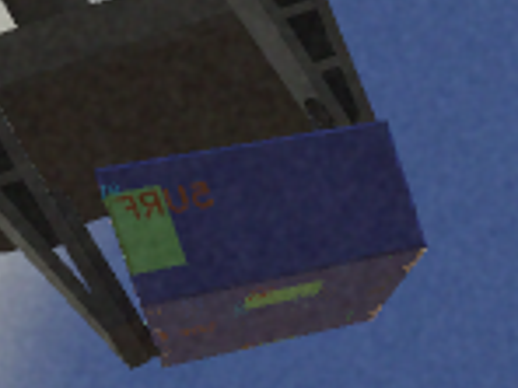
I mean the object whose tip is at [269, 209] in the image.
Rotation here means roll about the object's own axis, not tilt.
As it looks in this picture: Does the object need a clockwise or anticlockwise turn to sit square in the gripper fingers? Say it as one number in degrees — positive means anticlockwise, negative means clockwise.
11
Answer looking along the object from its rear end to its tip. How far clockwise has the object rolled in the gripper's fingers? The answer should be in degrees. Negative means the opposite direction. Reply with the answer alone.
-11
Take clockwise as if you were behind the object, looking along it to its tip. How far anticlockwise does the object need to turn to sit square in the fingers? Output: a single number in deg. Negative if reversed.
-11
